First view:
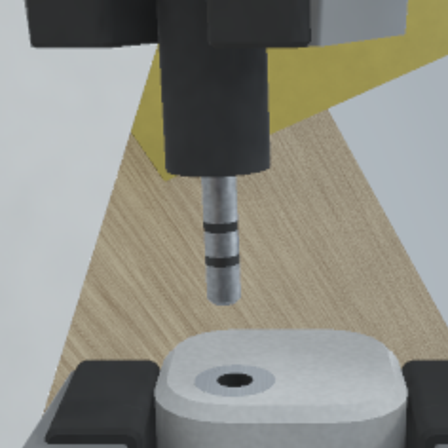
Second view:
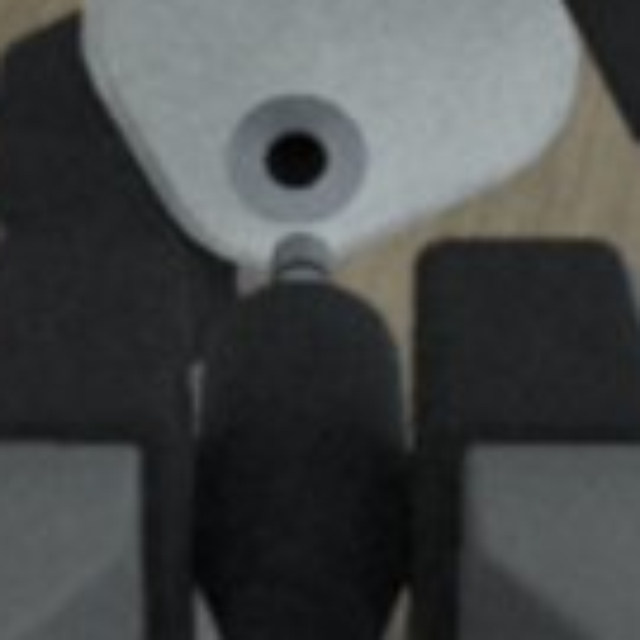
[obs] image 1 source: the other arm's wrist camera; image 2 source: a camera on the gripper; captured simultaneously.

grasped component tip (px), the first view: (224,302)
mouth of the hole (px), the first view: (234,380)
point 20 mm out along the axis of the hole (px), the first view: (232,197)
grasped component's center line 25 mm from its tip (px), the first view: (213,56)
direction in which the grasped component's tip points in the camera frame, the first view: [0.03, 0.97, 0.23]
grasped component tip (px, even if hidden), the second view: (301,256)
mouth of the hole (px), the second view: (296,160)
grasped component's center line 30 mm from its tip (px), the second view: (301,531)
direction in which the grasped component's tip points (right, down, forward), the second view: [0.01, -0.34, 0.94]
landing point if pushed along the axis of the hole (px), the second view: (296,190)
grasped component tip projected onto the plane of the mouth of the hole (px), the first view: (225,387)
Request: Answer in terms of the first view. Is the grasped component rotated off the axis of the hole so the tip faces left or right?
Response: right
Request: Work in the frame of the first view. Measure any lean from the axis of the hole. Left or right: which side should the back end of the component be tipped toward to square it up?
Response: Right
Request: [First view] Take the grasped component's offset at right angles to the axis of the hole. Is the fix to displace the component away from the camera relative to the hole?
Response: Yes
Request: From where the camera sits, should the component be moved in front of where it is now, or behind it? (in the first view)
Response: behind
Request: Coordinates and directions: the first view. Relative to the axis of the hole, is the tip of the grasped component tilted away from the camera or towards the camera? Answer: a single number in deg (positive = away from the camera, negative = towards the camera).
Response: -1
